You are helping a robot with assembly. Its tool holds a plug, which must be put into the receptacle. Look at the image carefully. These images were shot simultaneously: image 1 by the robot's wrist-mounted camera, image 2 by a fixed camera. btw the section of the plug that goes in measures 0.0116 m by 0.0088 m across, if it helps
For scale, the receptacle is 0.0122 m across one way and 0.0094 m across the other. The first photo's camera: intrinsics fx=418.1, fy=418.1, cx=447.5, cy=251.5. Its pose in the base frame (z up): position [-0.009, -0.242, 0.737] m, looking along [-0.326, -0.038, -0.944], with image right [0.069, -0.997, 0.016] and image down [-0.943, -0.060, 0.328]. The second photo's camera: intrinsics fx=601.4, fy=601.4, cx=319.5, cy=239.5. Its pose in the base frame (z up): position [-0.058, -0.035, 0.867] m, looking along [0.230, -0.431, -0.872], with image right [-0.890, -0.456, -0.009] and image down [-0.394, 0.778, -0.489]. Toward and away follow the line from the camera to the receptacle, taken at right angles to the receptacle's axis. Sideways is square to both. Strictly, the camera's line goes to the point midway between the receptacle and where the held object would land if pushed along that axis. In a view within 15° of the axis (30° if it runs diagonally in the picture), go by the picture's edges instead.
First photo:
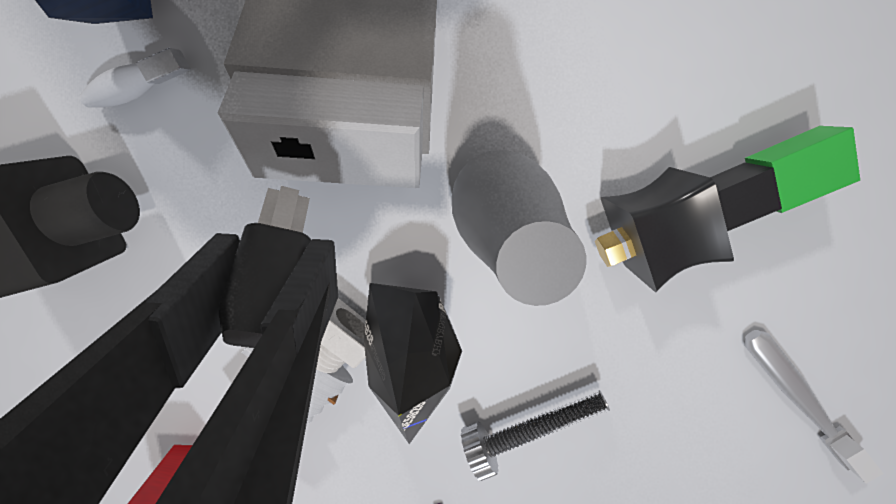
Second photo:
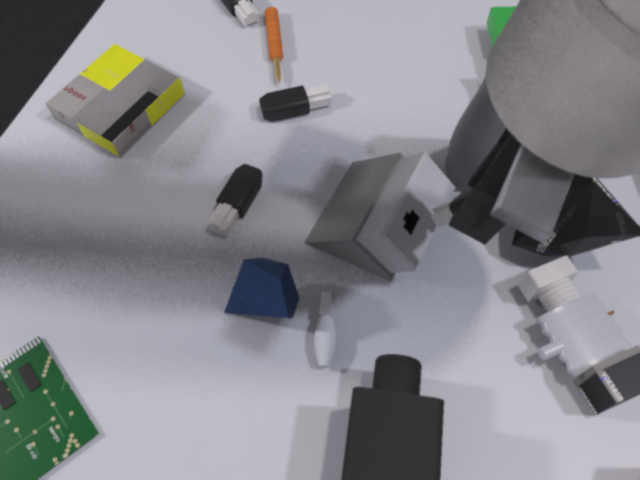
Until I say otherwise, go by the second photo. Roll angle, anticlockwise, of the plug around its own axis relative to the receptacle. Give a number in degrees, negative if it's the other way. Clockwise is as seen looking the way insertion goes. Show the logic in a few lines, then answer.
Across its tip, its midline runs from (435, 208) to (444, 223)
Matched to the receptacle, that would run from (434, 210) to (446, 221)
So it's rolled about 21° clockwise
Answer: -21

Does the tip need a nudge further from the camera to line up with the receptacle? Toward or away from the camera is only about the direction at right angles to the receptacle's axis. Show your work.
The second photo: tip at (440, 216), receptacle at (411, 222)
The first photo: tip at (288, 199), receptacle at (293, 150)
Let g be the gap along the axis, d the offset away from the second photo's camera, and s the offset downward in the second photo
s ≈ -0.6 mm
In the second photo it looks 14.3 mm out along the axis: 0.72 g + 0.7 d = 14.3
In the first photo it looks 2.1 mm across the axis (right is positive): 0.94 d - 0.34 s = 2.1
Solving: g = 17.9 mm, d = 2.0 mm
Answer: no

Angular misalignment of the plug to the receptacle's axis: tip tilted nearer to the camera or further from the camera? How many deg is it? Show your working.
Tip at (440, 216)
10 mm back along its center line: (454, 210)
If it were straight, that would be at (456, 213)
The difference has a component of 0.6 px nearer to the camera
At about 1.38 px/mm, that's 0.6 / 1.38 = 0.4 mm
Its rear end leans asin(0.4 / 10) = 2° that way, so its tip points further from the camera
Answer: further, 2°

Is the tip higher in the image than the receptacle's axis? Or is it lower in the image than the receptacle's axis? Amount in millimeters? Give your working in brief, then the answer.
Tip at (440, 216), receptacle at (411, 222)
Gap along the axis ≈ 17.9 mm
Pushed straight in, it lands at (414, 220)
Its miss has a component of 1.1 px toward the top of the picture
Scale that way ≈ 1.94 px/mm
Offset = 1.1 / 1.94 = 0.6 mm
Answer: higher, 0.6 mm
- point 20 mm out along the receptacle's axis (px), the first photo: (279, 203)
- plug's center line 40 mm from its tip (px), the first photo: (257, 322)
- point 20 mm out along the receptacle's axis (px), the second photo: (440, 217)
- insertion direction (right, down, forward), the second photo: [-0.60, 0.09, 0.80]
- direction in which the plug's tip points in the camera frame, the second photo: [-0.53, 0.23, 0.82]
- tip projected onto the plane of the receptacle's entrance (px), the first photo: (300, 153)

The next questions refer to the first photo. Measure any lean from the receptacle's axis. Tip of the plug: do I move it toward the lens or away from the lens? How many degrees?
Toward the lens, 9°

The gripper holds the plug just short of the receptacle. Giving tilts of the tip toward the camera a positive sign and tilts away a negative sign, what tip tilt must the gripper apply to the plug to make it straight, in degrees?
+9°
